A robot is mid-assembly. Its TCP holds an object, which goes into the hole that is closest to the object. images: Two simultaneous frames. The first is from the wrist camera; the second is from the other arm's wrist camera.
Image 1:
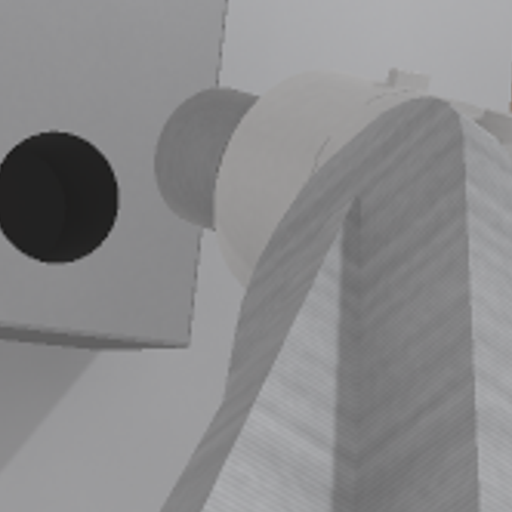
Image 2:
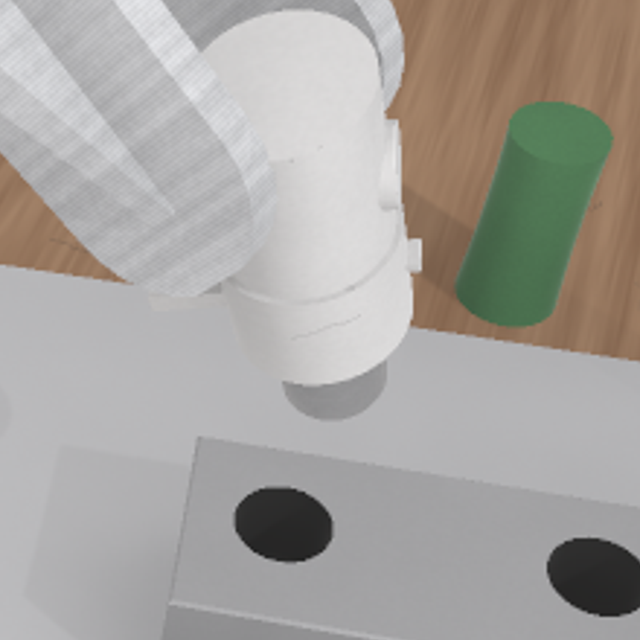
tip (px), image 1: [209, 154]
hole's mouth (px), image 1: [57, 197]
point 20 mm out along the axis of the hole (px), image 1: [141, 179]
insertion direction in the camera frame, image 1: [-0.58, 0.13, 0.80]
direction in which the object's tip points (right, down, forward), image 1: [-0.71, -0.17, 0.68]
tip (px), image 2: [335, 379]
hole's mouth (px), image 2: [283, 523]
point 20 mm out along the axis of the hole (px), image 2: [309, 419]
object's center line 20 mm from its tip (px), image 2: [315, 277]
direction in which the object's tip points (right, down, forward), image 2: [0.29, 0.45, 0.85]
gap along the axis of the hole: 29 mm
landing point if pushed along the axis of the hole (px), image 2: [294, 537]
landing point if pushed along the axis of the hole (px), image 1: [77, 183]
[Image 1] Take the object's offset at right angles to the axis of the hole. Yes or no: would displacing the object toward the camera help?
Yes
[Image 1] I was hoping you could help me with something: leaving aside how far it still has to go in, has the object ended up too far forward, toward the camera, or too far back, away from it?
back
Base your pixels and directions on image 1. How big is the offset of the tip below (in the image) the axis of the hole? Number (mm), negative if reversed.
-1
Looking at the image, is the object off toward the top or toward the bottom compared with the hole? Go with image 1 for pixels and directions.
It's off toward the top of the image.
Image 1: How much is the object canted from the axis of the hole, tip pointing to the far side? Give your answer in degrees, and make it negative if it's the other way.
-8
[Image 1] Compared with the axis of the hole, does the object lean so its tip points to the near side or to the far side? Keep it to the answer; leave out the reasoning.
near side
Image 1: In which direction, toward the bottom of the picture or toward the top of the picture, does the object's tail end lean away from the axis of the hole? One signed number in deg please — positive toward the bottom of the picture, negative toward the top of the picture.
19
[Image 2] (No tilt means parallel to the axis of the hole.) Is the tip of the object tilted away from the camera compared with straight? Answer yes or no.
yes
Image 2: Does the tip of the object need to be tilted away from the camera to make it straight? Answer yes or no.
no
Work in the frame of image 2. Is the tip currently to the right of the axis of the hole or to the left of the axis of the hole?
right
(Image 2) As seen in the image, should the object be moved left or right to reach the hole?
Left
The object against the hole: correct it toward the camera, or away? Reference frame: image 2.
away
